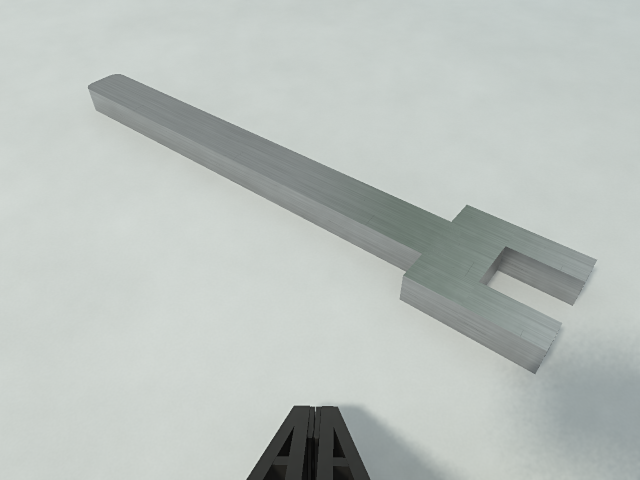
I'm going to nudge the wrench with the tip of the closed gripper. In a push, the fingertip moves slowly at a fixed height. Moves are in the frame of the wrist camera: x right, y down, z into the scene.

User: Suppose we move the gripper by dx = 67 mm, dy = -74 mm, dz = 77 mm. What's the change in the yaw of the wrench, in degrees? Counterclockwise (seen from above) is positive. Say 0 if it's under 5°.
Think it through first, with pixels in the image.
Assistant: The push goes from [315, 435] to [475, 190].
In the image, it goes mostly up.
The center of mass is at [296, 182].
The push's line passes right of the center of mass.
Pushing up, right of the center of mass, turns it counterclockwise.
Answer: 26

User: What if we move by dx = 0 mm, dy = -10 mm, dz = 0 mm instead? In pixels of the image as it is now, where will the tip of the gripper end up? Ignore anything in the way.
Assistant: [315, 396]

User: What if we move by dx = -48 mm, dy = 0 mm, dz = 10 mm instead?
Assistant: [150, 421]

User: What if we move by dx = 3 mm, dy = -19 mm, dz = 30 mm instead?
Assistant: [325, 342]

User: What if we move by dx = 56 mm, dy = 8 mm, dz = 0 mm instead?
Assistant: [522, 466]

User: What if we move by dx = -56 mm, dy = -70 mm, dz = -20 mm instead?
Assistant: [75, 168]
